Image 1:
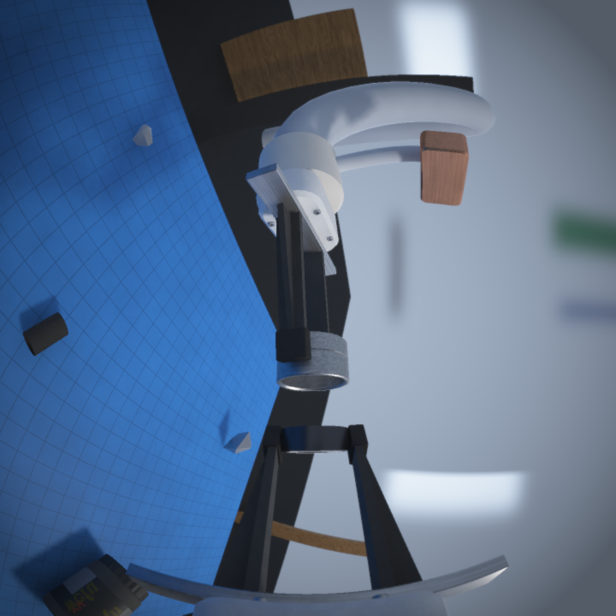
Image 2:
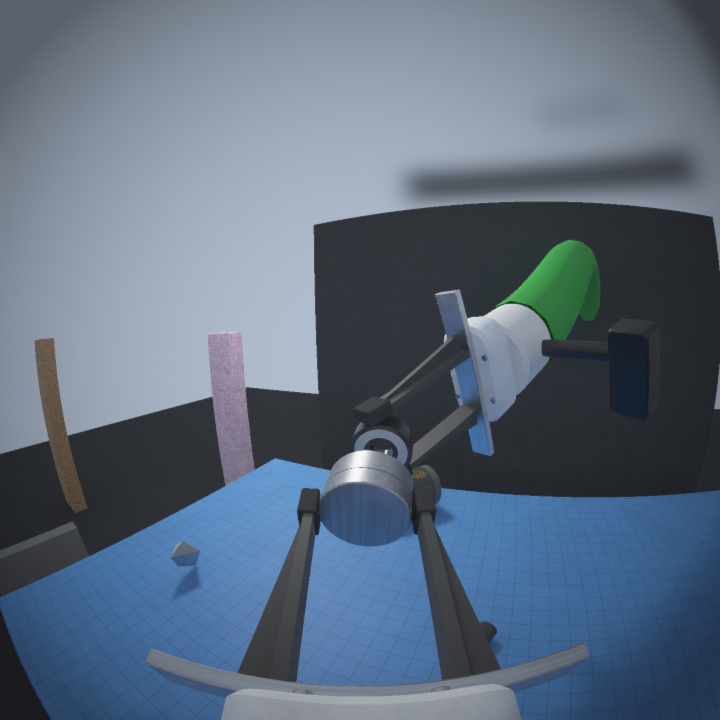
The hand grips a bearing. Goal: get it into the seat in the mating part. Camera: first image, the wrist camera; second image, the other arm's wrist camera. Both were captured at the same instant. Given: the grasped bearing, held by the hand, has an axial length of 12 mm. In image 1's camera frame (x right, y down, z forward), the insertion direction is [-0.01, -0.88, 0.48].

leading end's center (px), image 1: [315, 429]
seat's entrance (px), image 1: [312, 383]
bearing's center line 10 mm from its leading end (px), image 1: [315, 447]
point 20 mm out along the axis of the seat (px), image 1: [313, 418]
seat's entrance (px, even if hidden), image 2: [370, 484]
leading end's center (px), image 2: [380, 452]
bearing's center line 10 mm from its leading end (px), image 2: [383, 442]
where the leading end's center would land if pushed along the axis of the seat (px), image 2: [375, 482]
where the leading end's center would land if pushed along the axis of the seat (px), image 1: [314, 382]
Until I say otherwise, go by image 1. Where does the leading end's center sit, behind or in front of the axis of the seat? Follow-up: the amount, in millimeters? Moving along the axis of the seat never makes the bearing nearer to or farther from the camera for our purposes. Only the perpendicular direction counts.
2.5 mm in front
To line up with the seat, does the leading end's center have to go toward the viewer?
no
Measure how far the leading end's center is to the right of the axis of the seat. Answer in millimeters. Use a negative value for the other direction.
0.9
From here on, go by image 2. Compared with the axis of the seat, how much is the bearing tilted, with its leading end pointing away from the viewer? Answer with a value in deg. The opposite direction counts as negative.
1
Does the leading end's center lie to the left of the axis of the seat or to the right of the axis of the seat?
right
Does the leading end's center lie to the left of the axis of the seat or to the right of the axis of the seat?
right
